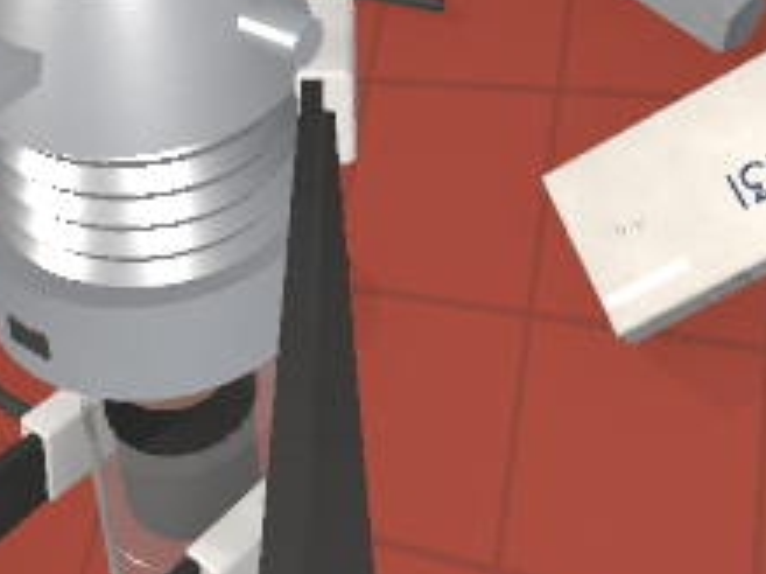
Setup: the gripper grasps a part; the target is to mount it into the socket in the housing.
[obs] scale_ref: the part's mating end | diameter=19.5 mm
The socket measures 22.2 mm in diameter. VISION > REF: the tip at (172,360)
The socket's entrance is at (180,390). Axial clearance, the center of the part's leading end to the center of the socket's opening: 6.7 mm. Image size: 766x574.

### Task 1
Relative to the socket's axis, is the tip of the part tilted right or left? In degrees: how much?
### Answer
Left, 1°
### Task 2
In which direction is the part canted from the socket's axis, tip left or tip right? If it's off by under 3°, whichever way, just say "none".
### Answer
none
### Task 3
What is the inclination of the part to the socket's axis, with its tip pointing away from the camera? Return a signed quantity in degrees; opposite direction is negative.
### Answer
0
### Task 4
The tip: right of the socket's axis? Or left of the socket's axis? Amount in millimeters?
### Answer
Left, 0.7 mm
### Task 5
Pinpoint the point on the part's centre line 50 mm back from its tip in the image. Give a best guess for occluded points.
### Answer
(142,96)
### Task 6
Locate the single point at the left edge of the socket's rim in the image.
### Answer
(109,404)
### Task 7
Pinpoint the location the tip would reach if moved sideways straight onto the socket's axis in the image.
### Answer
(176,359)
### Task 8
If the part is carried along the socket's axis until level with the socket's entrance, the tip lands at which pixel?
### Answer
(176,391)
